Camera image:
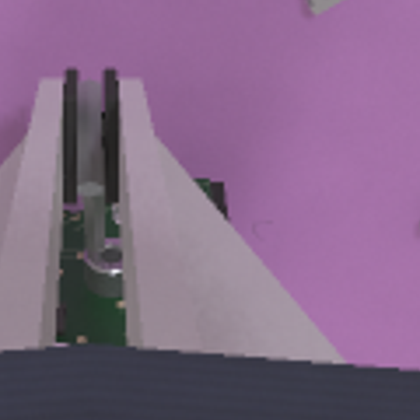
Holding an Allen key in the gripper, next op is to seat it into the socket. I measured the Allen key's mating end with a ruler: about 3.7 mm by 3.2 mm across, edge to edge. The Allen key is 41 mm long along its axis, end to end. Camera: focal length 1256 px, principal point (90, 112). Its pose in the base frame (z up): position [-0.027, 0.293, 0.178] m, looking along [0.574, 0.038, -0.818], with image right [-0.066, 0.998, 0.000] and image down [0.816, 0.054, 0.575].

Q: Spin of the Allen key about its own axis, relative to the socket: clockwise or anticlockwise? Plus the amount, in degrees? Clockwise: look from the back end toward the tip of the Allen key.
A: Unclear from this view: somewhere between 42° clockwise and 11° anticlockwise. I'd look again from closer, or from another side.

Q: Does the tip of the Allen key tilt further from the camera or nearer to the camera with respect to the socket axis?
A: Further

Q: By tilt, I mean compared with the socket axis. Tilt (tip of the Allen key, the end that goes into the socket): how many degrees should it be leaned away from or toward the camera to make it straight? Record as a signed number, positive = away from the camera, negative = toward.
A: -21°

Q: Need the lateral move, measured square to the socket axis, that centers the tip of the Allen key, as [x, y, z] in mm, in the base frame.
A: [-0.2, 2.5, 1.1]

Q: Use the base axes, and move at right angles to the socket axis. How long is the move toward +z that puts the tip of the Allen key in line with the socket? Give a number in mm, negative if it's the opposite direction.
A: 1

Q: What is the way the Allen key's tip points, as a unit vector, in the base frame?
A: [0.93, 0.08, -0.35]

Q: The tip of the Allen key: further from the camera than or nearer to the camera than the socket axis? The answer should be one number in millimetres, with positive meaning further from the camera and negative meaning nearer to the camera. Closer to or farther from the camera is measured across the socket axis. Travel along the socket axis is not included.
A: 1

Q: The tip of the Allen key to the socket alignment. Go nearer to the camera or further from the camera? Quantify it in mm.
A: Nearer, 1 mm

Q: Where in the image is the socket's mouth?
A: (111, 253)

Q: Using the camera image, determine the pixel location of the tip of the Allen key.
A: (95, 242)

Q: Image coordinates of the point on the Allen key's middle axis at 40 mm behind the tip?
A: (89, 96)

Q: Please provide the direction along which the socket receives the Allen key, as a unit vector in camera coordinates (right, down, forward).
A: [0.00, 0.82, 0.57]

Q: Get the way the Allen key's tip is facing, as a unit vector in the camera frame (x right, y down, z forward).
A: [0.02, 0.56, 0.83]

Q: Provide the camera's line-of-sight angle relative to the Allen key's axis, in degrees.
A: 28°

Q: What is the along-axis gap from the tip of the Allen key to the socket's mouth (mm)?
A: 1 mm

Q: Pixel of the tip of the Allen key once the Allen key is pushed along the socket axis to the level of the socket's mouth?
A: (95, 248)

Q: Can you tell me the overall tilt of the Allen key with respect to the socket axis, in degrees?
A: 21°
